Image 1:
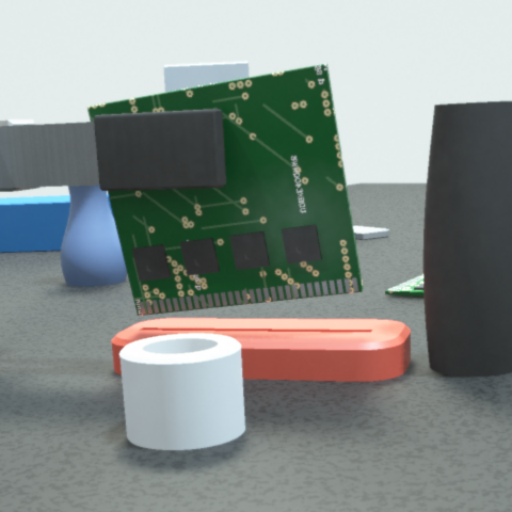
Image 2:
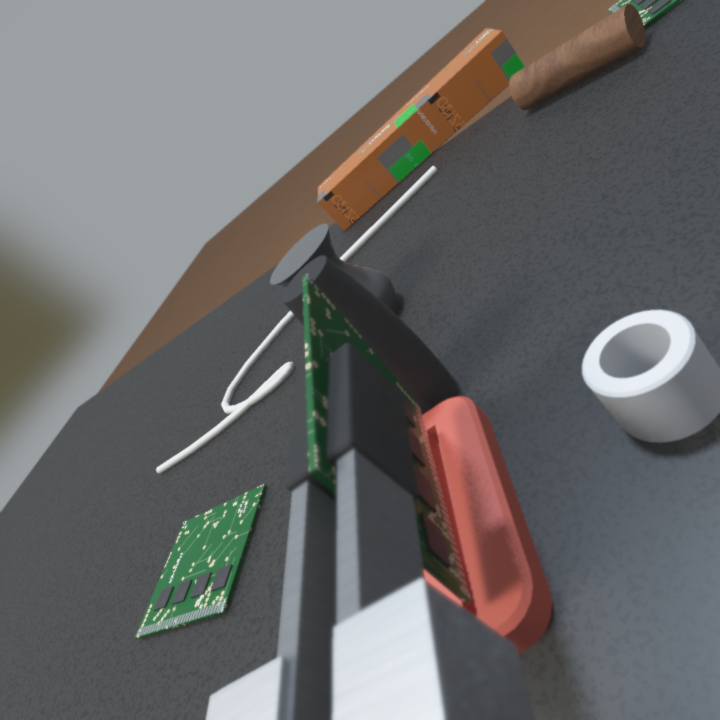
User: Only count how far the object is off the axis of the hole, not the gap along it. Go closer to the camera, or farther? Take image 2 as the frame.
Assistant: Farther.

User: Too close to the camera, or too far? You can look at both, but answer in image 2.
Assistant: Too close.

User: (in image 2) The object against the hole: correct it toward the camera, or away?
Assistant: away

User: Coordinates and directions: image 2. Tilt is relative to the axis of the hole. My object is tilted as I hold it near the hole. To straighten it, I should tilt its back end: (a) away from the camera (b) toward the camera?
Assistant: a

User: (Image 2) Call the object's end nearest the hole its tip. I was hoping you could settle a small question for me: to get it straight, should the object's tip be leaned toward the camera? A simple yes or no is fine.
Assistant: Yes

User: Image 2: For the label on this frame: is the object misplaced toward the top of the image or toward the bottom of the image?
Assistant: Top

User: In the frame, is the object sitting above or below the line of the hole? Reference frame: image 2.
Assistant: Above

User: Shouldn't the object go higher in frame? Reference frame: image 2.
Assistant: No
